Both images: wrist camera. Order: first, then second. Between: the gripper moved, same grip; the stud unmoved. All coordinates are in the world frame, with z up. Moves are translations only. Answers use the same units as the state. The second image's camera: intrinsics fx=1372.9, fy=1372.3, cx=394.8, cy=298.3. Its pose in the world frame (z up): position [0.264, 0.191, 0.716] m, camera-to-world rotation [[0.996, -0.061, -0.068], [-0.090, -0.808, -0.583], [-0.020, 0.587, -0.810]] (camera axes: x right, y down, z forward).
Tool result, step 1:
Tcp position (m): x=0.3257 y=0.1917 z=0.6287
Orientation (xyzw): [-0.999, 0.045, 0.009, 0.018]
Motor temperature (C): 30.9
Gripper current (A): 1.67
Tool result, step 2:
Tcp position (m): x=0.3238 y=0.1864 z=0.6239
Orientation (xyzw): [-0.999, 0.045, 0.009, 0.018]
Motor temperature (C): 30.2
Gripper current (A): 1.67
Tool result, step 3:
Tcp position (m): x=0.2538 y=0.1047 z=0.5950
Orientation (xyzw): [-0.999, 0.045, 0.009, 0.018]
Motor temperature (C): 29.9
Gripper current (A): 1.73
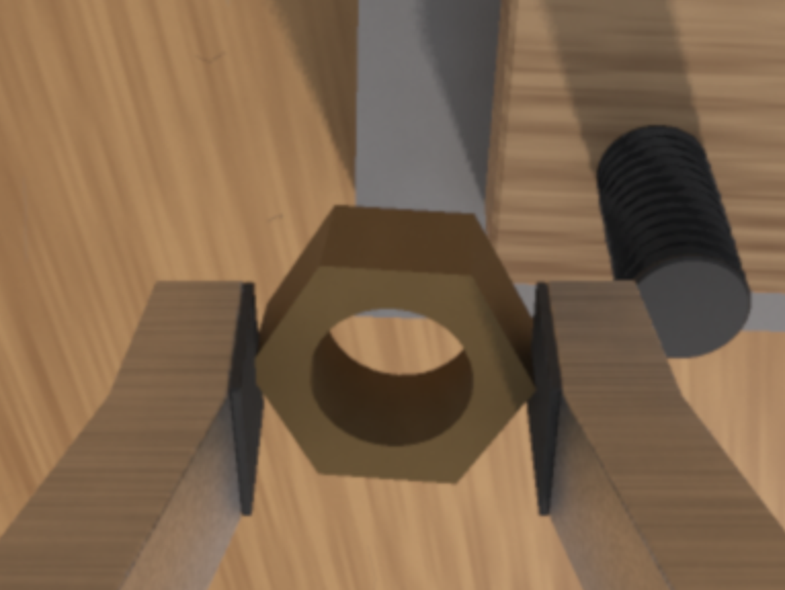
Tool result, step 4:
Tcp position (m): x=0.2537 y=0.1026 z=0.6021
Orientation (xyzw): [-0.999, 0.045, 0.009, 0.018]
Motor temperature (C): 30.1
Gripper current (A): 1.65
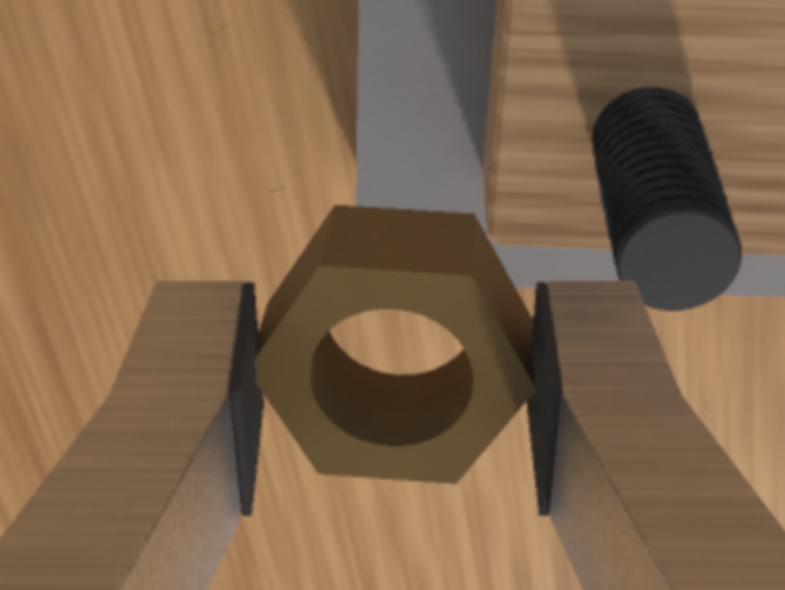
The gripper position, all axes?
x=0.2537 y=0.1026 z=0.6021
